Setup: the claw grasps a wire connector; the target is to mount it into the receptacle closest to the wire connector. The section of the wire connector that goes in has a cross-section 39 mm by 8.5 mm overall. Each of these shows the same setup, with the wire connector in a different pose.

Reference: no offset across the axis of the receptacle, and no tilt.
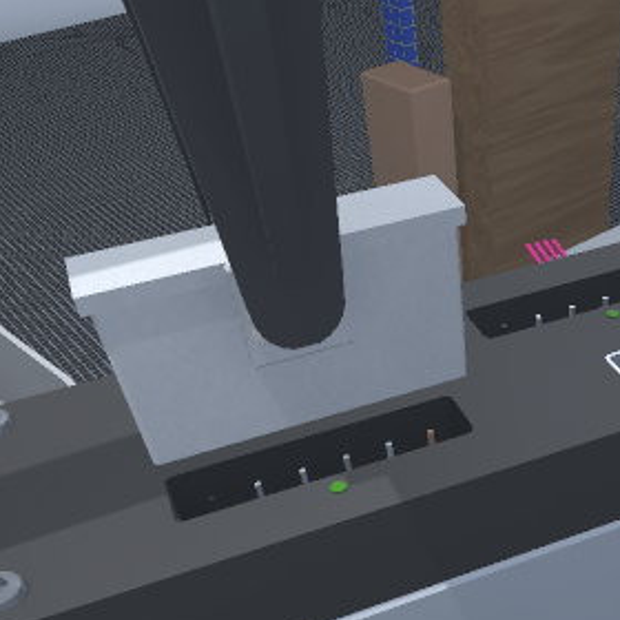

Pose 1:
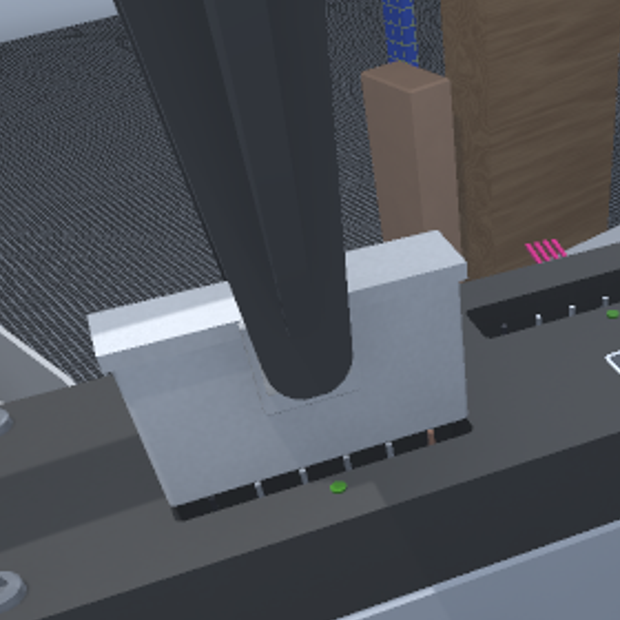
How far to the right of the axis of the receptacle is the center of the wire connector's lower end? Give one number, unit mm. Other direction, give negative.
-0.2
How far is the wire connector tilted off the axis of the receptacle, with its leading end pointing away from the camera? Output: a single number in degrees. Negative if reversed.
0
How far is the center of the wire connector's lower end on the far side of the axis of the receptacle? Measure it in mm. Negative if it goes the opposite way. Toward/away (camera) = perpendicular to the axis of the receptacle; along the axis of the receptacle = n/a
0.0
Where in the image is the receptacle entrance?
(322, 454)

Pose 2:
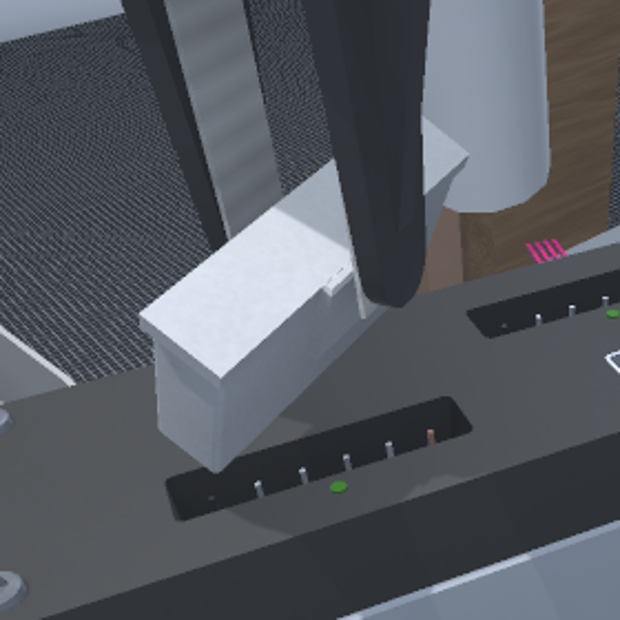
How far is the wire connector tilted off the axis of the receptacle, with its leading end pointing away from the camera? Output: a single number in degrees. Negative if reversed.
+27
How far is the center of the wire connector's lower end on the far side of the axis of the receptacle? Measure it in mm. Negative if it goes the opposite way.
+3.8
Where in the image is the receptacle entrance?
(322, 454)

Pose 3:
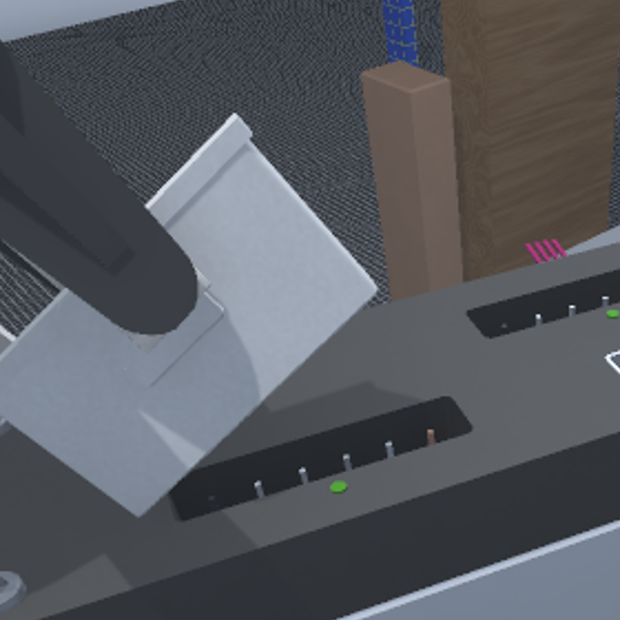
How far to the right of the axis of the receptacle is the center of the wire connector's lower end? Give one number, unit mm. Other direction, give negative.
-6.2
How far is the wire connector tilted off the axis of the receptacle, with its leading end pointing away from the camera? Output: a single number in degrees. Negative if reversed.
-15
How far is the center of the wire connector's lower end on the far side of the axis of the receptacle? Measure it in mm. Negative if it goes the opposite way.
-0.9
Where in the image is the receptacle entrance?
(322, 454)

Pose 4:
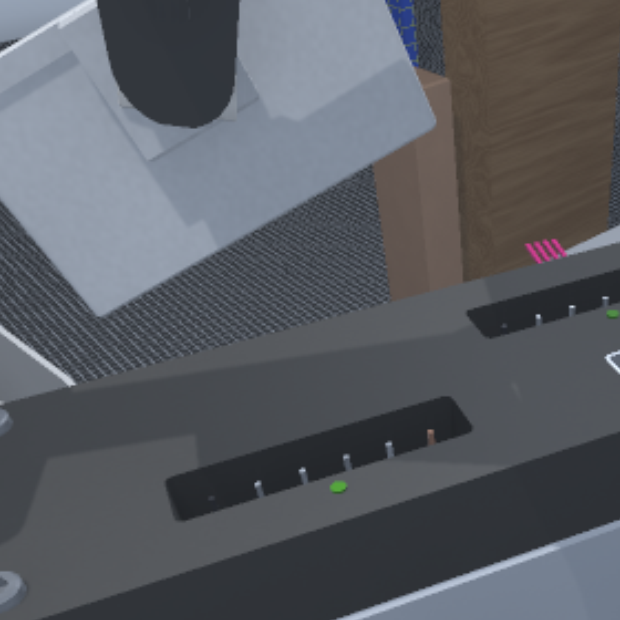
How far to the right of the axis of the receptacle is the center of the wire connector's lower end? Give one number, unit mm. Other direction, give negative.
-0.2
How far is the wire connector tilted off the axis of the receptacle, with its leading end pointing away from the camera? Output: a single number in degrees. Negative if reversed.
-7
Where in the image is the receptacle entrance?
(322, 454)

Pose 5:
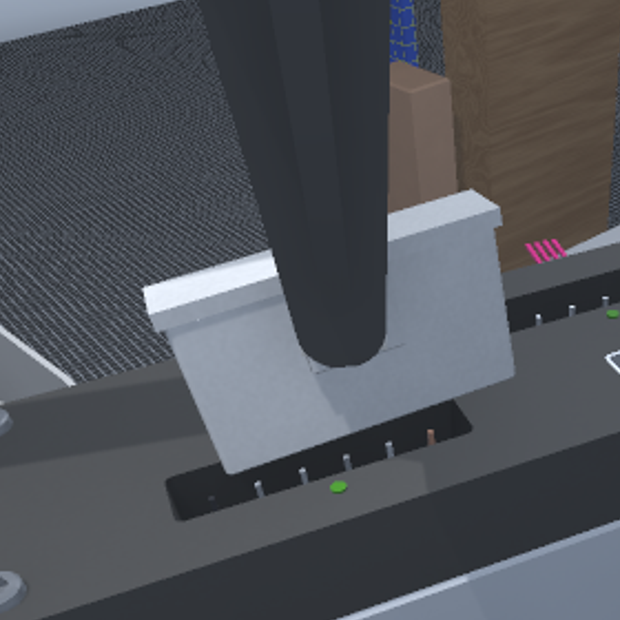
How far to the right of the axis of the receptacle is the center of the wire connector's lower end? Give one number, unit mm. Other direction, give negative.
+7.0
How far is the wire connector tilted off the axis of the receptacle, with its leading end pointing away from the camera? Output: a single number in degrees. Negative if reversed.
-7
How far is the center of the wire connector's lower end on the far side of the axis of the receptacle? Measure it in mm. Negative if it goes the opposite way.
+2.5
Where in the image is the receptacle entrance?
(322, 454)

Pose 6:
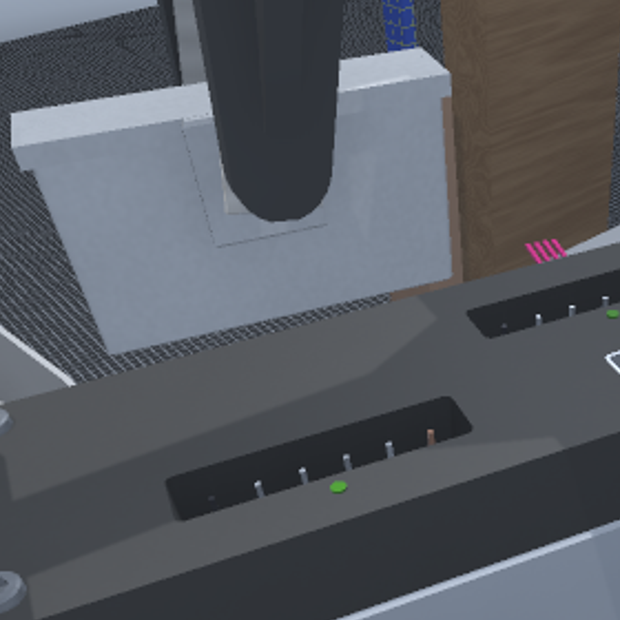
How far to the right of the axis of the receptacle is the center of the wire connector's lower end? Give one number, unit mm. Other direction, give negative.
-0.4
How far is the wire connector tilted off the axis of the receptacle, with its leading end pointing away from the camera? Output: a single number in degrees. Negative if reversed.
0
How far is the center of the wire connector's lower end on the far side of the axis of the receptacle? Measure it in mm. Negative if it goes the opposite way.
+2.9
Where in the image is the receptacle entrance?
(322, 454)

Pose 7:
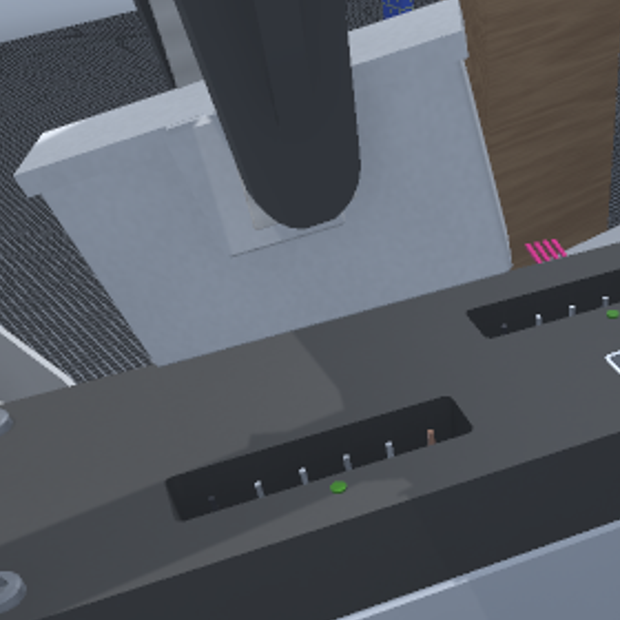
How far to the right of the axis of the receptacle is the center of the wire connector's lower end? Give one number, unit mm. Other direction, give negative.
+4.7
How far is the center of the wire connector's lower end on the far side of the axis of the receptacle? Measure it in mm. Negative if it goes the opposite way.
-5.6
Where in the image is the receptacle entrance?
(322, 454)
